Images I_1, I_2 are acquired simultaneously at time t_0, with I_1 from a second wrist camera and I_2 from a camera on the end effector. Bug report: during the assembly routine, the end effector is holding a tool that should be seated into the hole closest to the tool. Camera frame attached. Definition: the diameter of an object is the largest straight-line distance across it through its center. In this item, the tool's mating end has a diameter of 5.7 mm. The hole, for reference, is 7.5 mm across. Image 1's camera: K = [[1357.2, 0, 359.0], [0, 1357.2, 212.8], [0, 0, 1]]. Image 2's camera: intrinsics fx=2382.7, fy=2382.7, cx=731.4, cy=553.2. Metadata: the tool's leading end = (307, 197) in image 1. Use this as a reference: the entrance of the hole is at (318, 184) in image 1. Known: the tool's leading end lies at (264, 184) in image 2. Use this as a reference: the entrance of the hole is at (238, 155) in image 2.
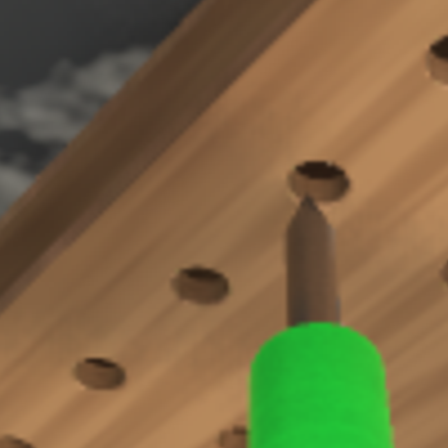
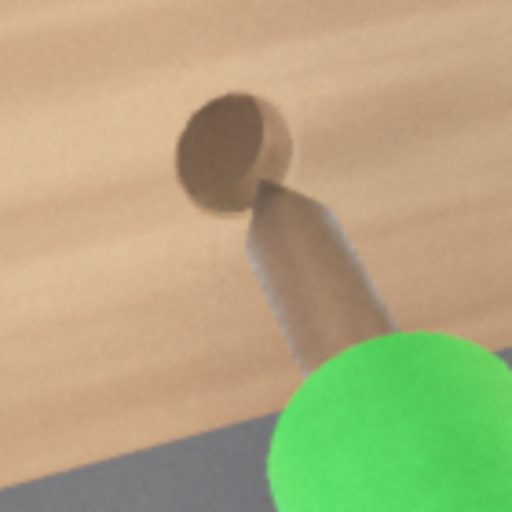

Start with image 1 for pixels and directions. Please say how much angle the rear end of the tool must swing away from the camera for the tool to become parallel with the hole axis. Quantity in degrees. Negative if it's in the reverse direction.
13
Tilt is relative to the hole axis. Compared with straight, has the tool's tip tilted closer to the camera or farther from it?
Farther from the camera.
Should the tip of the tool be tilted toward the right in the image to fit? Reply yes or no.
yes
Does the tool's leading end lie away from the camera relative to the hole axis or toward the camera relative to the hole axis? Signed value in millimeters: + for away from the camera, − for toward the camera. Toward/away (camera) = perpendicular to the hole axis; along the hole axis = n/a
0
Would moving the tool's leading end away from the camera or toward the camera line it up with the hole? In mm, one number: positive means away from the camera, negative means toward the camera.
0
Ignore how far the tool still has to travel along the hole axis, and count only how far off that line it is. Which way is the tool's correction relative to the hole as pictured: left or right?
Right
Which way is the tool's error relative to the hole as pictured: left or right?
Left
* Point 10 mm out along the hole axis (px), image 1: (314, 244)
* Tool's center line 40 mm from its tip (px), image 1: (319, 417)
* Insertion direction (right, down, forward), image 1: [0.02, -0.71, 0.70]
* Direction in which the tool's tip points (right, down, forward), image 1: [-0.06, -0.53, 0.84]
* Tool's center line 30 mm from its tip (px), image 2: (385, 417)
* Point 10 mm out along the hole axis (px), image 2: (308, 200)
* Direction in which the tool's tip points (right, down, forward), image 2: [-0.36, -0.51, 0.78]
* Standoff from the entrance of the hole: 3 mm
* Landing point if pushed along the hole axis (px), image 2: (246, 172)
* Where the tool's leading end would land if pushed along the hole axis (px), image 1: (308, 181)
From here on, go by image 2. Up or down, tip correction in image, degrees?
Down 5°
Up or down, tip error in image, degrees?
Up 5°
